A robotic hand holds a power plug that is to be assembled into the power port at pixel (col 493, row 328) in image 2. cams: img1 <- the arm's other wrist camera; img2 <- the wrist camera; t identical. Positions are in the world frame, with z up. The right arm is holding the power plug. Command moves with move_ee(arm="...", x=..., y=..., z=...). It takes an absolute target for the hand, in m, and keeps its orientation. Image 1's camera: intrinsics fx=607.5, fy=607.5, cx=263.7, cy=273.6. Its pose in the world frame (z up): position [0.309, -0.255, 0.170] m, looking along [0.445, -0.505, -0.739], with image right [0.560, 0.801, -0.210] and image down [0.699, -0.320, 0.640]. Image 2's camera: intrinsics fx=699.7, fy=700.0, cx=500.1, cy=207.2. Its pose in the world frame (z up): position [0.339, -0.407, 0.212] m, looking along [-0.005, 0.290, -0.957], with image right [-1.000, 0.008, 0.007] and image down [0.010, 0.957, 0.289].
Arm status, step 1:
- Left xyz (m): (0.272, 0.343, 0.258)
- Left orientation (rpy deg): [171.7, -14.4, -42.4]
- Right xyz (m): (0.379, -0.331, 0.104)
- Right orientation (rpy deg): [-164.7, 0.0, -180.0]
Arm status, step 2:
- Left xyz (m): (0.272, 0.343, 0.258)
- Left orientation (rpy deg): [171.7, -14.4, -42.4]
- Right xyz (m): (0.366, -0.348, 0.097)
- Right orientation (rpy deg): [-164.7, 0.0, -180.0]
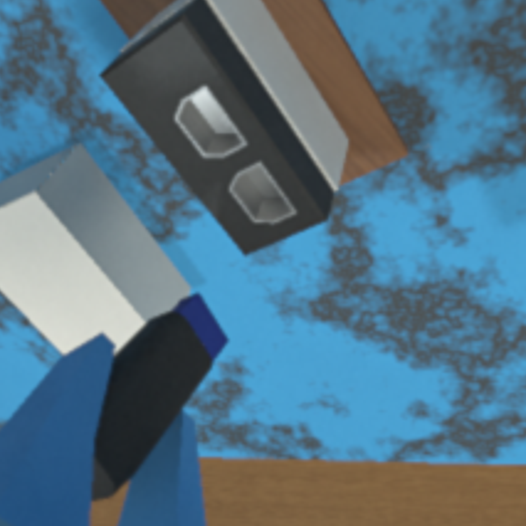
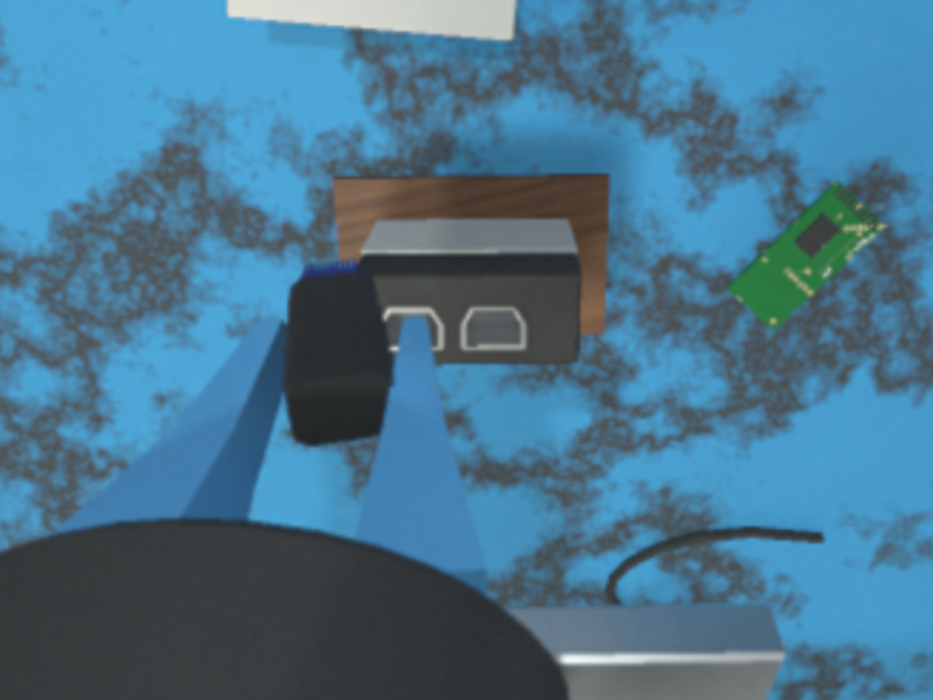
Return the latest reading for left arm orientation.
[171.7, -14.4, -42.4]

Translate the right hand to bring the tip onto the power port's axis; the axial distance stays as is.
move_ee(arm="right", x=0.331, y=-0.326, z=0.097)

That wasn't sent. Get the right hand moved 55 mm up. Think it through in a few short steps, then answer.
Now at (0.366, -0.348, 0.097)
Move by (0.000, 0.000, 0.055)
x: 0.366 + 0.000 = 0.366
y: -0.348 + 0.000 = -0.348
z: 0.097 + 0.055 = 0.152
Answer: move_ee(arm="right", x=0.366, y=-0.348, z=0.152)
